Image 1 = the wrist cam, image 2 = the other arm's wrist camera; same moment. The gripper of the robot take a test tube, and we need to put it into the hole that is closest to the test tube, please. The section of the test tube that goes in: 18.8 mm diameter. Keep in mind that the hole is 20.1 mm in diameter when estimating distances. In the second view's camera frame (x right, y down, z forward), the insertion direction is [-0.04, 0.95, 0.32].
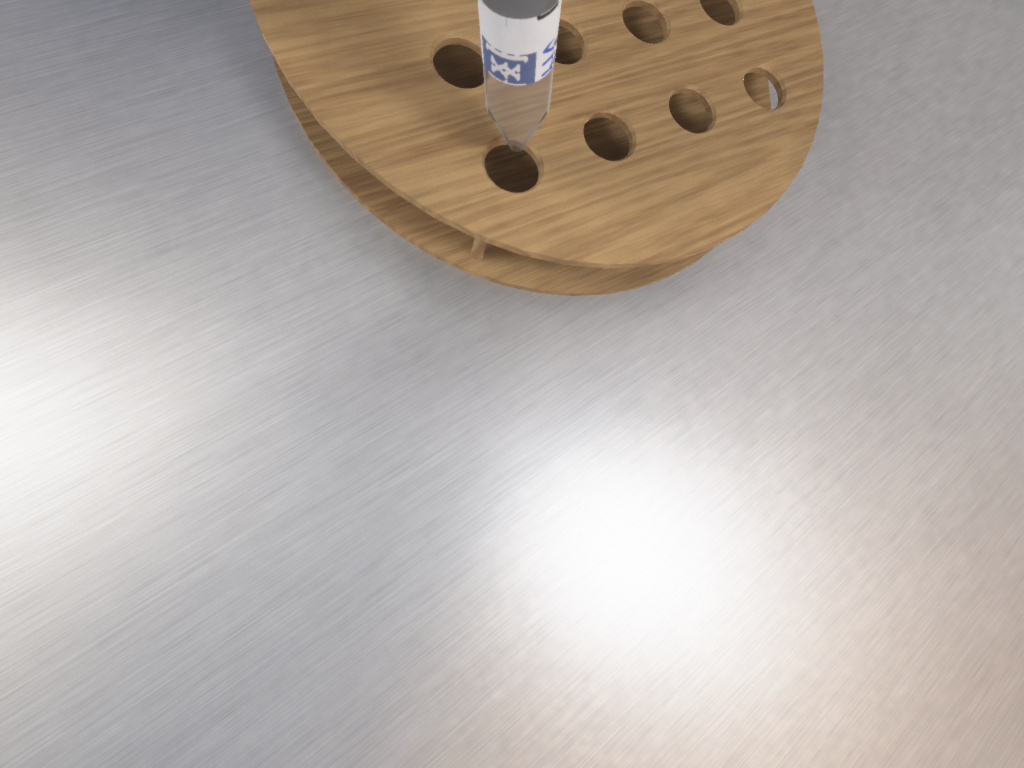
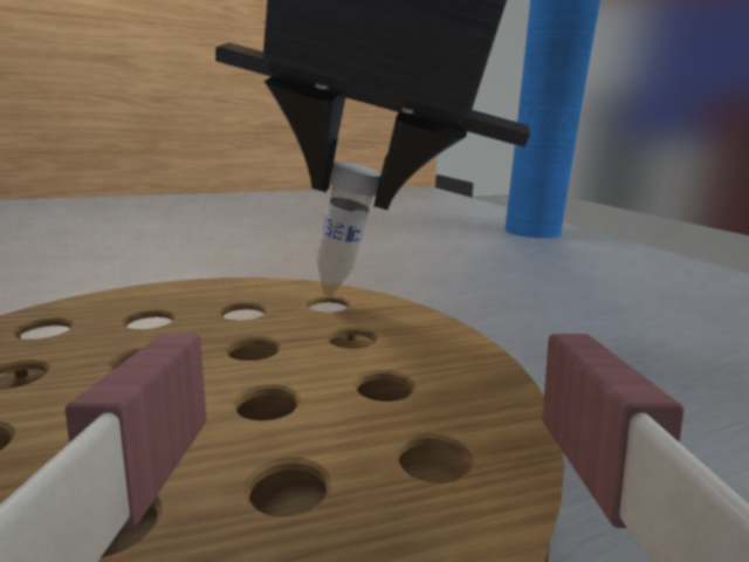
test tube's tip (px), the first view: [517, 145]
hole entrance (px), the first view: [513, 163]
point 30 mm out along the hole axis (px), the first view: [538, 89]
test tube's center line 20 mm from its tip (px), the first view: [518, 92]
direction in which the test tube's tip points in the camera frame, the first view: [0.00, 0.16, 0.99]
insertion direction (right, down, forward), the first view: [-0.22, 0.14, 0.96]
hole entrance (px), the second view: [328, 303]
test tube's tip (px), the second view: [327, 293]
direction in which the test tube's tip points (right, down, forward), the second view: [-0.25, 0.90, 0.35]
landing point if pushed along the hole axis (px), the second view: [327, 305]
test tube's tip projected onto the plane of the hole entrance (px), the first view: [513, 158]
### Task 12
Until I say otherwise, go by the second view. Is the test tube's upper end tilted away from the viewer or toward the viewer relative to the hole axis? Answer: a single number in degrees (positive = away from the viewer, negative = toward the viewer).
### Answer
-4
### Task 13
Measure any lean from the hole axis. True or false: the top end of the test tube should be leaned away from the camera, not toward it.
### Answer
True
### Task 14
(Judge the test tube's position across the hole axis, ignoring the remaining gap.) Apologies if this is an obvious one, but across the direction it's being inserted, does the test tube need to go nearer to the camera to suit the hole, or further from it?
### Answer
further
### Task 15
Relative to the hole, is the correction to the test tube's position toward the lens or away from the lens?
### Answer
Away from the lens
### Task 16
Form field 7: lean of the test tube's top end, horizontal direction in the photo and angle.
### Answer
Right, 12°
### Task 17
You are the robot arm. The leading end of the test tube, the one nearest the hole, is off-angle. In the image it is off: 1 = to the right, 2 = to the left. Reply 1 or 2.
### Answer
2
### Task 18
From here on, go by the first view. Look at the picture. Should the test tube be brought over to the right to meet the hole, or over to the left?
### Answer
right
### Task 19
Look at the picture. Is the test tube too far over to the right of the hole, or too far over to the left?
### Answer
left
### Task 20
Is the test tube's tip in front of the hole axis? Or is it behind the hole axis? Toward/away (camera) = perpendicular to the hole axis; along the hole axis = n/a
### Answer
behind
